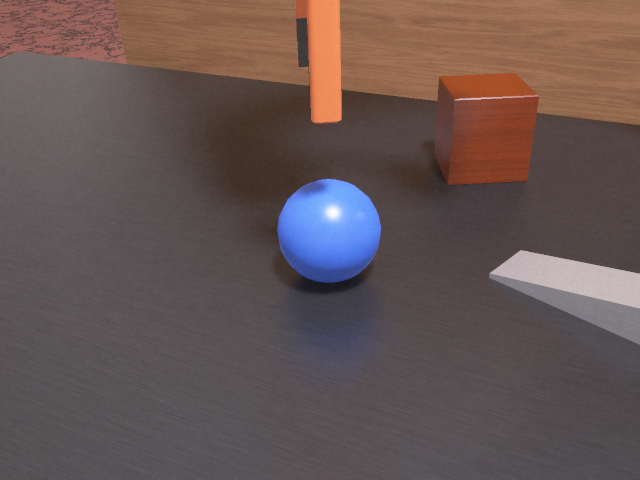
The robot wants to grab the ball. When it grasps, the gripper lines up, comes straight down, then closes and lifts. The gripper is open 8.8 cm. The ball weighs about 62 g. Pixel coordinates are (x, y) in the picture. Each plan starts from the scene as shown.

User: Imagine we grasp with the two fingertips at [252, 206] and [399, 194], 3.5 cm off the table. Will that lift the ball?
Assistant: No.

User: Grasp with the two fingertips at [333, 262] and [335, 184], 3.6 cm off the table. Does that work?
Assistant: Yes
